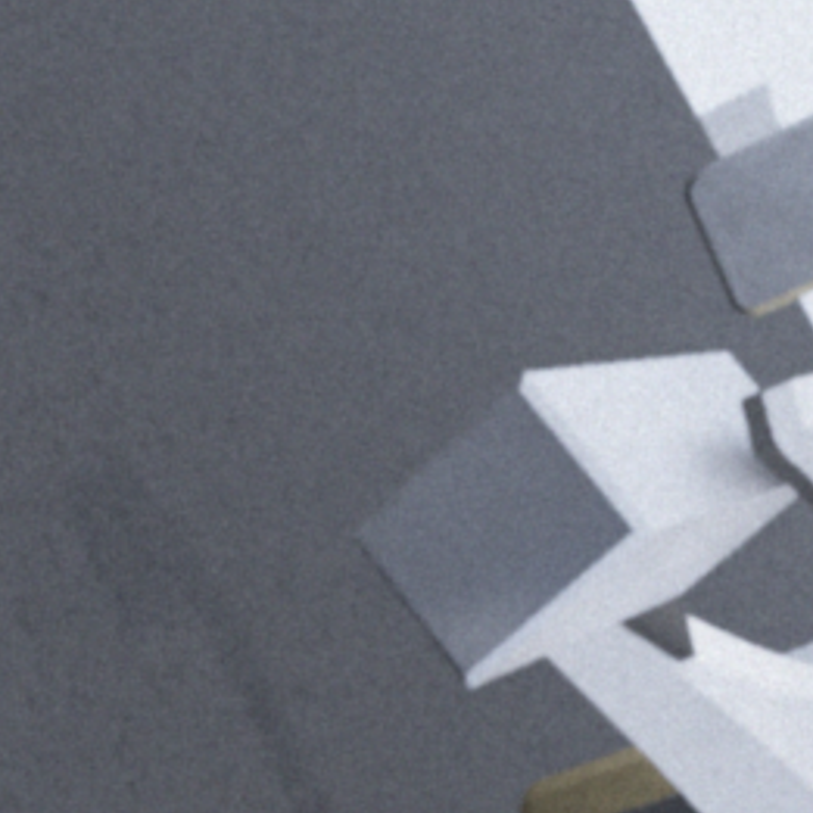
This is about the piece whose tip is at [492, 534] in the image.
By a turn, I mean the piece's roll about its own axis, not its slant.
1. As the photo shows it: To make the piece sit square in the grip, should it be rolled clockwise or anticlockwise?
Clockwise

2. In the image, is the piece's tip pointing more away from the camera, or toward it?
Toward
